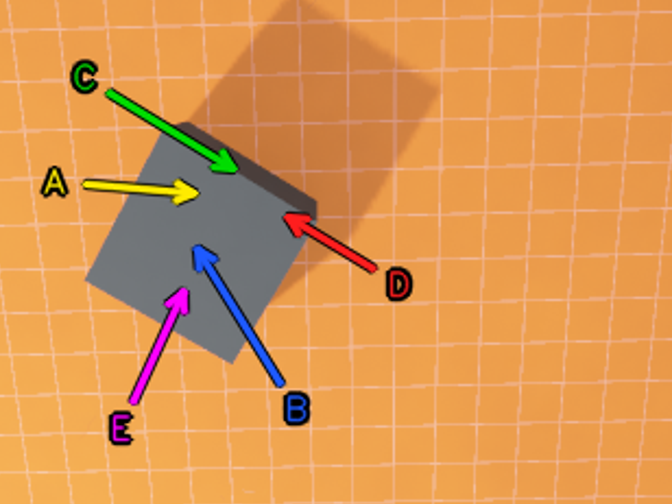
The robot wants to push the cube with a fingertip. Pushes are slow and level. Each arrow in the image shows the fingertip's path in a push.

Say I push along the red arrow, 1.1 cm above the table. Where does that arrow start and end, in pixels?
From [373, 268] to [288, 217]

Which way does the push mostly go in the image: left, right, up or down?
left

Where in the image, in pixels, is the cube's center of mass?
[208, 238]

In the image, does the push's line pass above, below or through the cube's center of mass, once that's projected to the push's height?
Above it

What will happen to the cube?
It slides, and turns counterclockwise by about 25° (seen from above).
